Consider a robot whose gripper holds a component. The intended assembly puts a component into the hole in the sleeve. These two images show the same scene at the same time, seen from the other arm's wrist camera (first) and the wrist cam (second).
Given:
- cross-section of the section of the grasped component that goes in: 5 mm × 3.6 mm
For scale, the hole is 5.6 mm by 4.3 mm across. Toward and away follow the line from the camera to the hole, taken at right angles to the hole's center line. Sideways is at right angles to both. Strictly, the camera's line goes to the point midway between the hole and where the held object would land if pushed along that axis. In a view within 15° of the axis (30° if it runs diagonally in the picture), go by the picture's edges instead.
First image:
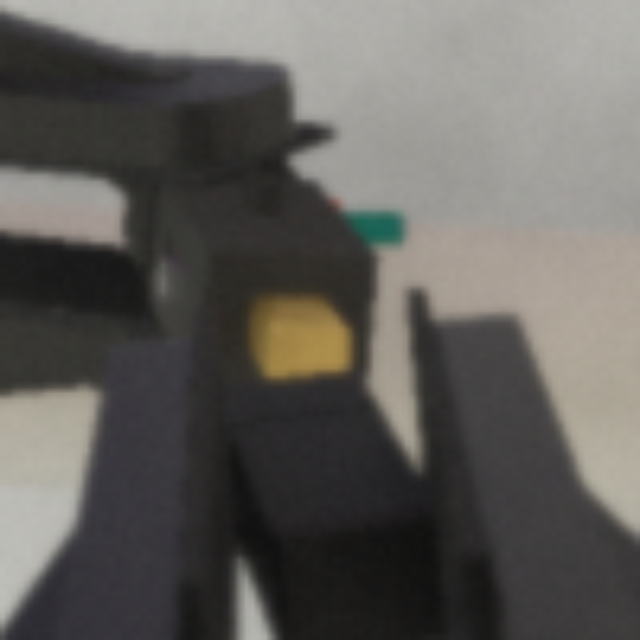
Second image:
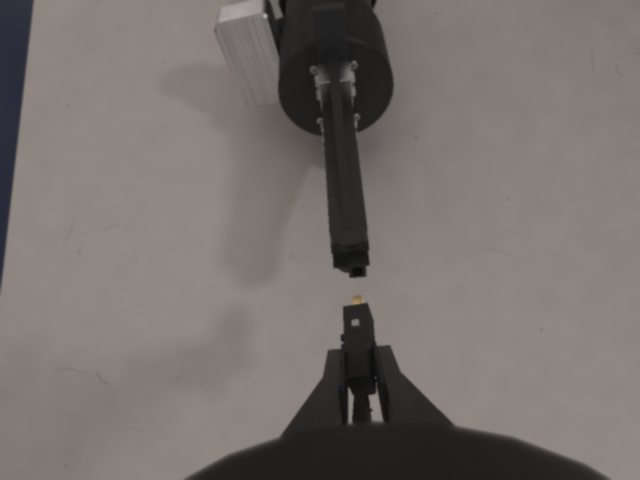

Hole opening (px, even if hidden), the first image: (290, 435)
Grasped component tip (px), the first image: (310, 358)
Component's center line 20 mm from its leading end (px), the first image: (248, 264)
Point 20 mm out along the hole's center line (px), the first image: (245, 338)
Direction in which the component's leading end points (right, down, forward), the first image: [0.16, 0.05, -0.99]
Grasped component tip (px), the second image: (358, 299)
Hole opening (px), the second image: (357, 271)
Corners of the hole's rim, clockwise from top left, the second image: (351, 267), (362, 266), (363, 275), (352, 276)
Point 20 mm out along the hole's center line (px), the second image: (361, 313)
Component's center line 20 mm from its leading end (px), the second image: (359, 344)
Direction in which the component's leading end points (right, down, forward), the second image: [0.03, -0.69, 0.73]
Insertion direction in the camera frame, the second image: [-0.03, -0.72, 0.69]
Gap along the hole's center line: 11.4 mm
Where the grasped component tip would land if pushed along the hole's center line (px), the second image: (355, 276)
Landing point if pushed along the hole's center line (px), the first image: (340, 414)

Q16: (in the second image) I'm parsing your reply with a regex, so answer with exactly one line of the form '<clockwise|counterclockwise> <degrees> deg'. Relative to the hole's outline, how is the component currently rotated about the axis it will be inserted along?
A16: counterclockwise 10 deg

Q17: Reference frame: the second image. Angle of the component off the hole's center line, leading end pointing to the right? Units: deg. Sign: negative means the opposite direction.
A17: 3

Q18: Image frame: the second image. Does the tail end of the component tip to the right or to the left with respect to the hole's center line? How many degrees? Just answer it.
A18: 3° left

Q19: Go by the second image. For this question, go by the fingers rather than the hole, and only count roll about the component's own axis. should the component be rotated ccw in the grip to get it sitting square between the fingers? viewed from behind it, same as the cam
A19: no

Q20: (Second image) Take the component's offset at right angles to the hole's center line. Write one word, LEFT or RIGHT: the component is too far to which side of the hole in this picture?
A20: LEFT

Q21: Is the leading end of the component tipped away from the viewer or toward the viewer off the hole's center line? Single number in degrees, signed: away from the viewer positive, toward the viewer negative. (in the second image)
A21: 3

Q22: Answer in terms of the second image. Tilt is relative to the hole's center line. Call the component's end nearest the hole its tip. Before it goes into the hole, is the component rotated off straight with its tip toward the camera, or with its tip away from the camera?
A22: It's rotated with its tip away from the camera.

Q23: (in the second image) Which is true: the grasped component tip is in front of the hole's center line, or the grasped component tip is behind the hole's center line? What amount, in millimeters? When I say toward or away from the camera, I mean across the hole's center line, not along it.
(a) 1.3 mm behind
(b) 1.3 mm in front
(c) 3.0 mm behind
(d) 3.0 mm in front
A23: c
